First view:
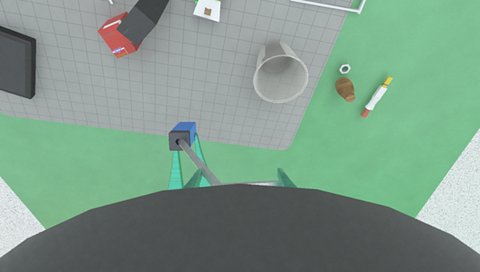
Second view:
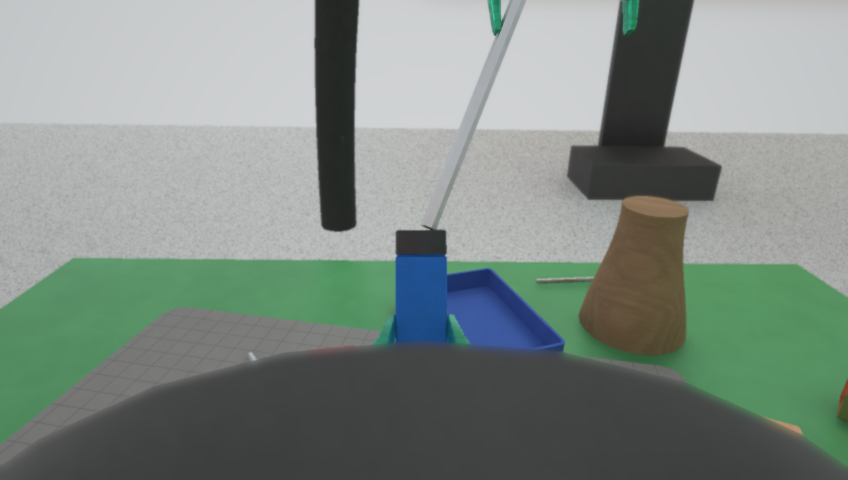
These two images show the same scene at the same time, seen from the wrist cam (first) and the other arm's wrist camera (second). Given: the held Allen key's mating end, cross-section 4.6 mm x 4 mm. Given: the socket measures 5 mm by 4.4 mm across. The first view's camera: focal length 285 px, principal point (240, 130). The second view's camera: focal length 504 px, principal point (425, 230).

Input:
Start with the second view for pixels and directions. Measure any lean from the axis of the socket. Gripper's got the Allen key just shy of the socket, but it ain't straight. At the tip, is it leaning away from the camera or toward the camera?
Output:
Toward
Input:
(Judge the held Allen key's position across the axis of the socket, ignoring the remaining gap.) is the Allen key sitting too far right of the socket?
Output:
yes
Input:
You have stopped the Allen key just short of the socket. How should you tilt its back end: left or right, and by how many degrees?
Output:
Left, 22°
